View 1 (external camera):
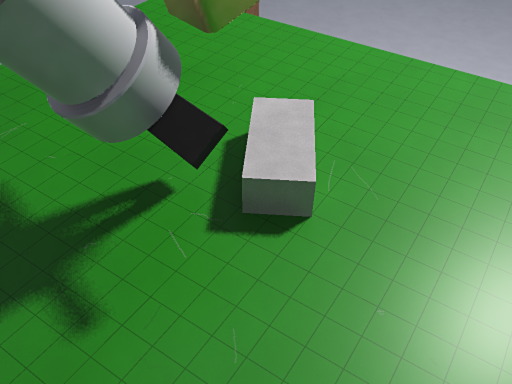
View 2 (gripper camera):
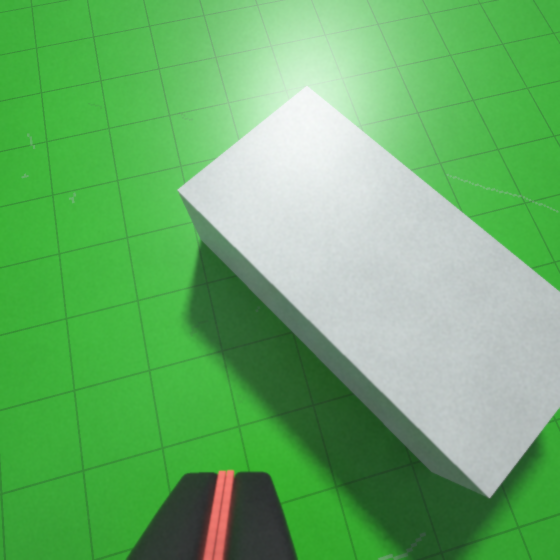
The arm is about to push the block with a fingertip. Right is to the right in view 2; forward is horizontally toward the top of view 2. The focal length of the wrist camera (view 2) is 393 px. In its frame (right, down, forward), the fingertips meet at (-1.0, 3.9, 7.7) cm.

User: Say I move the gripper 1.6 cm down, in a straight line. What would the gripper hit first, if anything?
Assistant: Nothing

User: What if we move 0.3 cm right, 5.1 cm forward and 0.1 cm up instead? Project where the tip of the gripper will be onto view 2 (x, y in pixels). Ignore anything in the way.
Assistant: (249, 238)

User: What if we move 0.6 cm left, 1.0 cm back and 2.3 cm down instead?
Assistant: (210, 507)
